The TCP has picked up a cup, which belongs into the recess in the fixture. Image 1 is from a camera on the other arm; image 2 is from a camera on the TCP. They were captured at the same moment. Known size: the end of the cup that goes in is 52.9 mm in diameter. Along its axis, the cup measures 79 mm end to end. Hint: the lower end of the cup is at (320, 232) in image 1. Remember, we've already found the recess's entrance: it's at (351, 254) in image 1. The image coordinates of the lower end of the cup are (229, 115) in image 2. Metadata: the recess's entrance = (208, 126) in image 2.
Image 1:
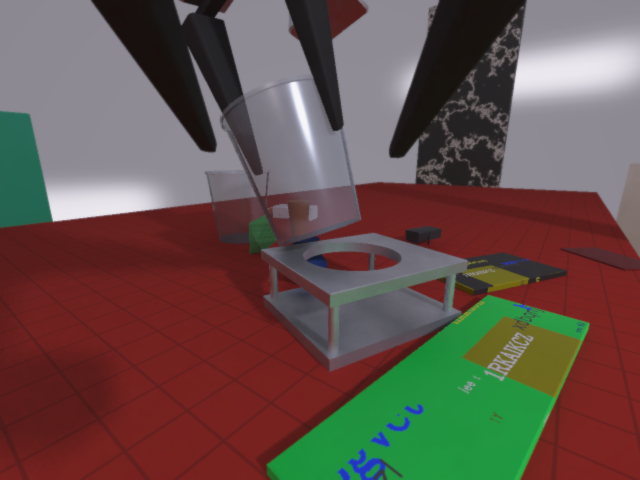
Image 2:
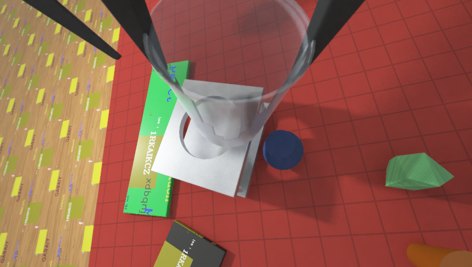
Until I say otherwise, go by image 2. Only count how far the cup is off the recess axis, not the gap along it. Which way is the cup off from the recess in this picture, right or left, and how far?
Right, 22.6 mm

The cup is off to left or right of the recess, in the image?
Right

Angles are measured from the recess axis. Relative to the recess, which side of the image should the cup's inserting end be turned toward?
Right

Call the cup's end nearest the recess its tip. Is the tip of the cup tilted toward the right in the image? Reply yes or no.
no

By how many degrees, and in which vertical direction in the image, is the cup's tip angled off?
5° down

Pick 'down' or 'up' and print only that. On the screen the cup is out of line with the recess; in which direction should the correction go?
down

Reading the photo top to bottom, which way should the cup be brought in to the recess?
Toward the bottom
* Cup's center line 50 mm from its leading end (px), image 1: (294, 153)
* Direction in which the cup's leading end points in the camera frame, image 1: [0.31, 0.95, 0.08]
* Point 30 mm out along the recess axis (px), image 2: (190, 112)
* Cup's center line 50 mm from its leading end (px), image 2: (230, 73)
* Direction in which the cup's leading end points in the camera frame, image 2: [-0.05, 0.39, 0.92]
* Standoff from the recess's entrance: 10.6 mm
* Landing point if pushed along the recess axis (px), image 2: (233, 120)
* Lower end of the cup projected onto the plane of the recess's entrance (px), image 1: (319, 248)
